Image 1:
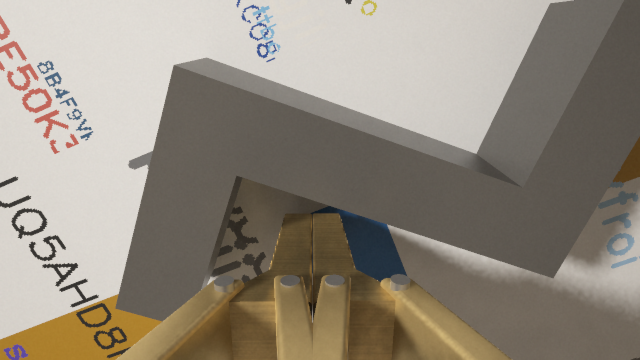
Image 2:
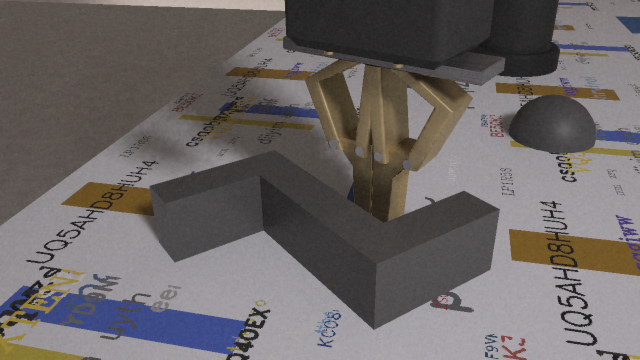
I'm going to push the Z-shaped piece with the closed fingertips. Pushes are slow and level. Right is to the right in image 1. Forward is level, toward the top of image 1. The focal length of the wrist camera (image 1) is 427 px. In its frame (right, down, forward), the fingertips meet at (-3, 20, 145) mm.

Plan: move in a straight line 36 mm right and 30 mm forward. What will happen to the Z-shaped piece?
It slides, and turns counterclockwise by about 15° (seen from above).

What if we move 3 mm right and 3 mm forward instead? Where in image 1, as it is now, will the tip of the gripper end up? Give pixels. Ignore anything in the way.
(320, 230)

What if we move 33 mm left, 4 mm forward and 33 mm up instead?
(188, 282)
